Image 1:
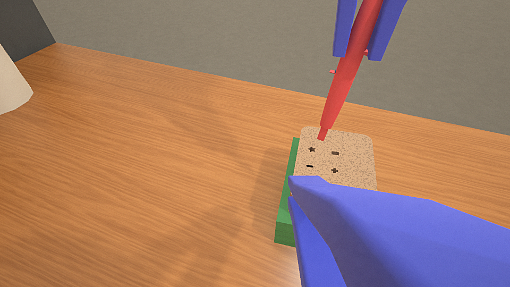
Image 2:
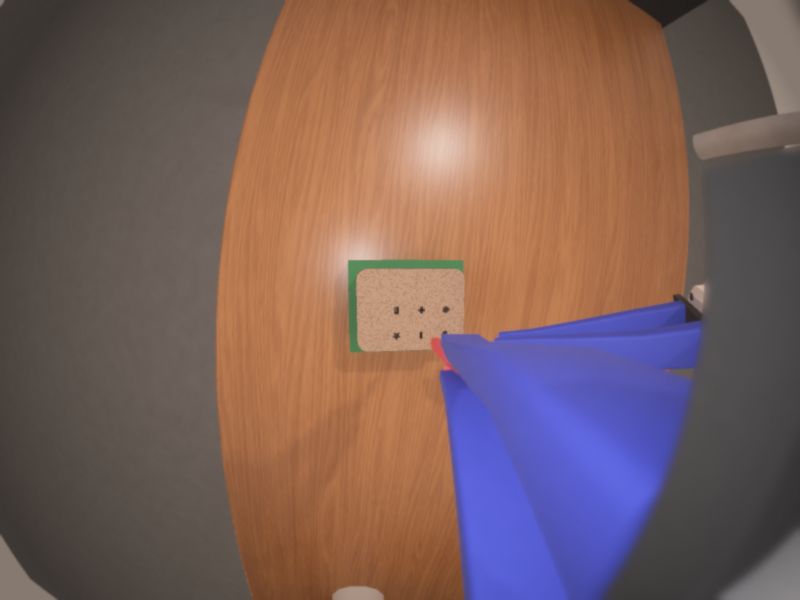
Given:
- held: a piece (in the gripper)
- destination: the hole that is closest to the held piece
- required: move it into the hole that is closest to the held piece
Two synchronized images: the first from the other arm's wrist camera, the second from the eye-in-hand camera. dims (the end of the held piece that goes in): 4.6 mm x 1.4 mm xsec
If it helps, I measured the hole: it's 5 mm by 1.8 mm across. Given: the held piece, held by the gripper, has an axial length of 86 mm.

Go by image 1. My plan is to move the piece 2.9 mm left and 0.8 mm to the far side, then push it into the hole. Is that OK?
No. Swing the piece's back end 6° left and 2° to the near side, pivoting on its tip. Roll it 12° counterclockwise, as seen from its back end. Then make that move, and slide it straight in.
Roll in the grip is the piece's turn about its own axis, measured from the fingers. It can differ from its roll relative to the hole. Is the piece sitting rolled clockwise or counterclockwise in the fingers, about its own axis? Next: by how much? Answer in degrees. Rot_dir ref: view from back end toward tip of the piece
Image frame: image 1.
Hard to tell from this view: somewhere between 22° clockwise and 14° counterclockwise. A closer look or another angle would help.
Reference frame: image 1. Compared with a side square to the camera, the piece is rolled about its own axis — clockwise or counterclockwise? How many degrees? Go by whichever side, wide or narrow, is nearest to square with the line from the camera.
Unclear from this view: probably between 16° clockwise and 32° counterclockwise. A closer look or another angle would help.
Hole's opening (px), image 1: (309, 166)
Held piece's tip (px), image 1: (320, 139)
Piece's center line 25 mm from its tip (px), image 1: (332, 108)
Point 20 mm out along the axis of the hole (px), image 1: (314, 147)
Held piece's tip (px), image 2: (431, 341)
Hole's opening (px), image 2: (421, 335)
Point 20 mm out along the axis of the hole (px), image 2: (427, 342)
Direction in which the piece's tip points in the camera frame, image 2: [-0.09, -0.02, 1.00]
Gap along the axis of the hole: 28.7 mm
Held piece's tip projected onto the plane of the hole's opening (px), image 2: (422, 331)
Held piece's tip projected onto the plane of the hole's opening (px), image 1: (313, 167)
